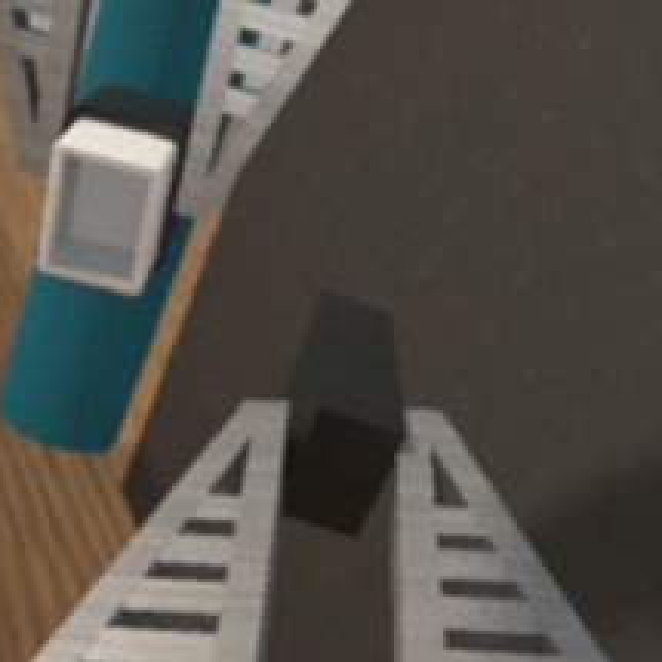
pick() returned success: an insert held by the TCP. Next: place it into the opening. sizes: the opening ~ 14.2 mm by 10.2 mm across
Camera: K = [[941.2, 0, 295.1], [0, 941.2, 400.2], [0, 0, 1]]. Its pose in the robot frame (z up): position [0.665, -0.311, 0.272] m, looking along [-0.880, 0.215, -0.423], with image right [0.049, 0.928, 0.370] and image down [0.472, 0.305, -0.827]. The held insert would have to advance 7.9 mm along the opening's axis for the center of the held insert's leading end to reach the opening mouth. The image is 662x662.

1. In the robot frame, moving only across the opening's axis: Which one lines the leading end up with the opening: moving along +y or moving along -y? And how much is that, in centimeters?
-y, 3.14 cm
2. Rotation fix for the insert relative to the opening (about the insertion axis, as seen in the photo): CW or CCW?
CCW
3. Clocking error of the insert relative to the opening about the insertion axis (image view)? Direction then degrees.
CW 5 deg
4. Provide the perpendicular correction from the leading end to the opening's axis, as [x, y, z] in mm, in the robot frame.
[-1.8, -31.4, 0.9]
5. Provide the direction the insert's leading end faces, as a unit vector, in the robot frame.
[-1.00, 0.07, 0.04]
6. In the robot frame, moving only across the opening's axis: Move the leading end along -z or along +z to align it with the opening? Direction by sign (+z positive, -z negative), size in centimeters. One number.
0.09
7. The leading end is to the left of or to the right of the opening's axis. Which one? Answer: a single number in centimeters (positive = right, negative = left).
3.11
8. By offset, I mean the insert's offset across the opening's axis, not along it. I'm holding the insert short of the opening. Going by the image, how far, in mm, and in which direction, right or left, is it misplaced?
31.1 mm, right
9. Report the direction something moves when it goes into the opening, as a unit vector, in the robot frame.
[-1.00, 0.06, 0.04]
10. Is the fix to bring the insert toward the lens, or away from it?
Toward the lens, 4.5 mm.
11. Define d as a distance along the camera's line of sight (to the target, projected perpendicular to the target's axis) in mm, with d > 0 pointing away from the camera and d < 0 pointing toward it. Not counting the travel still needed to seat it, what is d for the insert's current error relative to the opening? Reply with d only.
4.5
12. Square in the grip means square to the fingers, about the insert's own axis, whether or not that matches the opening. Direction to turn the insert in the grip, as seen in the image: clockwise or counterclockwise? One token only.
counterclockwise
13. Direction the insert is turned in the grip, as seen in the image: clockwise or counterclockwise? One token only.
clockwise
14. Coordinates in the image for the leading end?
[338, 346]
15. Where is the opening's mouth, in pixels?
[98, 222]
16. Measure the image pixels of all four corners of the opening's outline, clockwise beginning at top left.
[64, 154], [151, 177], [129, 286], [48, 265]
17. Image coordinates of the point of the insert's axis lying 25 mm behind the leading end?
[339, 459]
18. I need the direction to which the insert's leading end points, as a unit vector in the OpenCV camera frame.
[0.03, -0.48, 0.87]
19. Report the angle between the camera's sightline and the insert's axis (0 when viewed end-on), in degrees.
26°
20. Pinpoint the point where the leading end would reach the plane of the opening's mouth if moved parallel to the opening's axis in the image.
[336, 319]
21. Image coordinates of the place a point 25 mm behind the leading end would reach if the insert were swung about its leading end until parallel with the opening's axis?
[342, 461]
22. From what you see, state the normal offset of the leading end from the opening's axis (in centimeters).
3.14 cm
